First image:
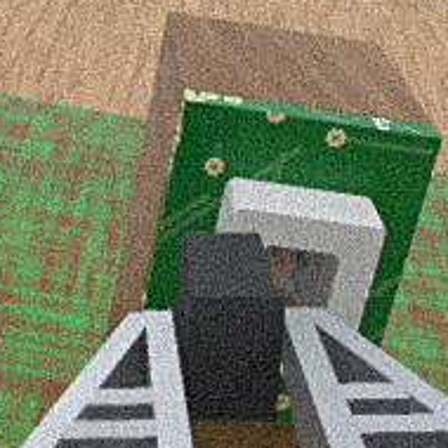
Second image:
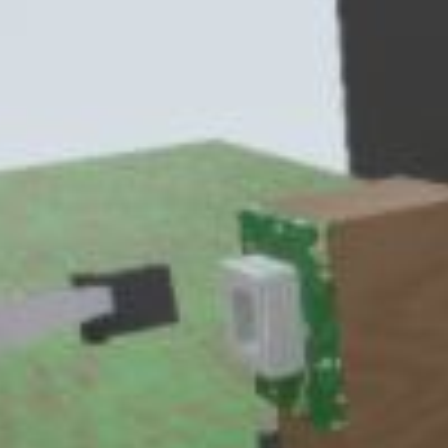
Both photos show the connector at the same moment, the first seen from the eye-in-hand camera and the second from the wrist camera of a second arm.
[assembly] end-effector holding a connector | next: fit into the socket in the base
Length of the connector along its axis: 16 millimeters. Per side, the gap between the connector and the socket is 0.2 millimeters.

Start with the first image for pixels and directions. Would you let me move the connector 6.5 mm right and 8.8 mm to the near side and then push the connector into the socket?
No. That move goes the wrong way. Turn the connector 9 deg clockwise, as seen from its back end. Move the connector 6.5 mm right and 8.8 mm to the far side. Then slide it straight in.
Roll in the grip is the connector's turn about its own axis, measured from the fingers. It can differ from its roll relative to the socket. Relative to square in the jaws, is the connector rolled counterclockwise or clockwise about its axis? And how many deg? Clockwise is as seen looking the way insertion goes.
clockwise, 2 deg
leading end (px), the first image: (218, 281)
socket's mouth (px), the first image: (290, 297)
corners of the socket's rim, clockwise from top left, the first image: (264, 244), (341, 255), (315, 348), (241, 338)
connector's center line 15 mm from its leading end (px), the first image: (233, 355)
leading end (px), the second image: (167, 292)
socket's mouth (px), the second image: (244, 320)
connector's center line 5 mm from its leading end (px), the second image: (141, 298)
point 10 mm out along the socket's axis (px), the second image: (193, 332)
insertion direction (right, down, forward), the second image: [0.87, -0.27, 0.42]
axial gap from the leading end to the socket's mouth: 10.1 mm
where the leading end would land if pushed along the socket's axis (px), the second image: (217, 282)
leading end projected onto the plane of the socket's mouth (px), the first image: (209, 238)
